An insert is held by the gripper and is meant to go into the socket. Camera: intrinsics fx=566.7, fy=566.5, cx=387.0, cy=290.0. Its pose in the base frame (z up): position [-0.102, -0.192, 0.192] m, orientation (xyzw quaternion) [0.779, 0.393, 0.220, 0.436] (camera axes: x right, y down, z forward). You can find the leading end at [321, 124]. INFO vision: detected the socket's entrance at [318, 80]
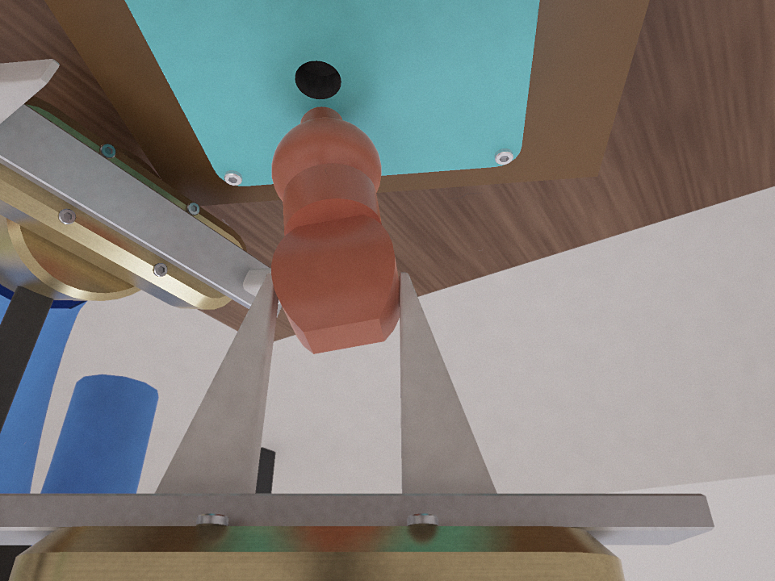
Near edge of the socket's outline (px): [319, 61]
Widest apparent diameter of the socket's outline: 47 px
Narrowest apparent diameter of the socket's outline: 38 px
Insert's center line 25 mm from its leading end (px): [328, 182]
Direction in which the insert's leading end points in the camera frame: [-0.14, -0.80, 0.58]
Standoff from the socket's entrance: 4 mm
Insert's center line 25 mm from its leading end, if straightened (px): [316, 188]
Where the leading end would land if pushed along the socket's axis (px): [322, 115]
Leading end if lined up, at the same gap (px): [317, 89]

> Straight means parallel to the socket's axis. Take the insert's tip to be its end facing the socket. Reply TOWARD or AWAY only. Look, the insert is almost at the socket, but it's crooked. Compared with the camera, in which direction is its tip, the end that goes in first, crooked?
AWAY

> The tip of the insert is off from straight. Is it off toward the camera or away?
away

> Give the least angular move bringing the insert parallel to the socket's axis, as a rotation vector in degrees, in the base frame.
[9, -1, 0]

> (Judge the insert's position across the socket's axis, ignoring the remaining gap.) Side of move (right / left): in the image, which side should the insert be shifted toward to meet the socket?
Left

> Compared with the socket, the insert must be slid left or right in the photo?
Left

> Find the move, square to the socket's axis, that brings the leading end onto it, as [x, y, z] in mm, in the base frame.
[-10.0, 7.3, 0.0]

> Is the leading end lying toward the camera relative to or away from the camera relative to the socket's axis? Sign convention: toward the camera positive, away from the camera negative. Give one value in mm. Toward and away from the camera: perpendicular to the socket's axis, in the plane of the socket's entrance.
-12

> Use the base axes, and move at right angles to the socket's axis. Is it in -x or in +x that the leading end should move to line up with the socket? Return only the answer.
-x

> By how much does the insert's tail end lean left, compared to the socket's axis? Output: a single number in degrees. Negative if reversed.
-7
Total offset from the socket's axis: 12 mm
